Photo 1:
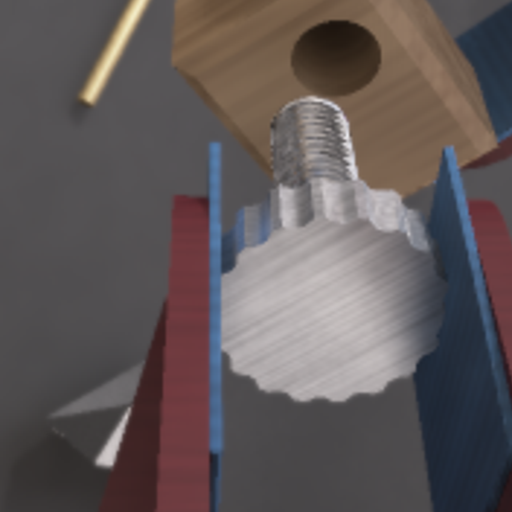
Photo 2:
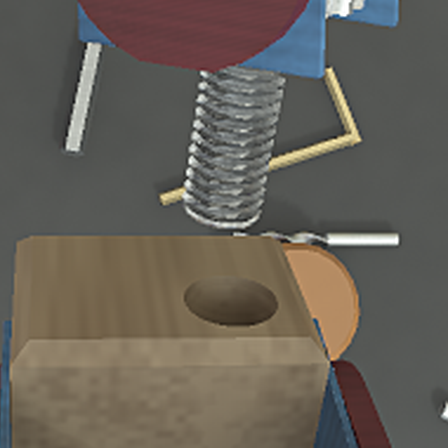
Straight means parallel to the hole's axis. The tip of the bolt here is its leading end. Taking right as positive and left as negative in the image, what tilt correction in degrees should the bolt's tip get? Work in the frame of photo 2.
4°

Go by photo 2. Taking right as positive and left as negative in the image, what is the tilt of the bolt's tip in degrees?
-4°

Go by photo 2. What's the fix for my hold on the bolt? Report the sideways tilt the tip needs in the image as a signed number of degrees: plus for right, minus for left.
4°

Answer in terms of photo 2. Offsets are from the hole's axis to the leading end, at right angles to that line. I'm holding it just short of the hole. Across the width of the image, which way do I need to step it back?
To the right.

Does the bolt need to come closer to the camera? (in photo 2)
Yes.

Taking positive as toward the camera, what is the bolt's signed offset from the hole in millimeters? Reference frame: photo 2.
-4.2 mm

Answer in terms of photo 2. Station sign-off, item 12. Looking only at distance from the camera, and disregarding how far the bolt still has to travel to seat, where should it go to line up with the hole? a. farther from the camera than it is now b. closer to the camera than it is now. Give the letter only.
b
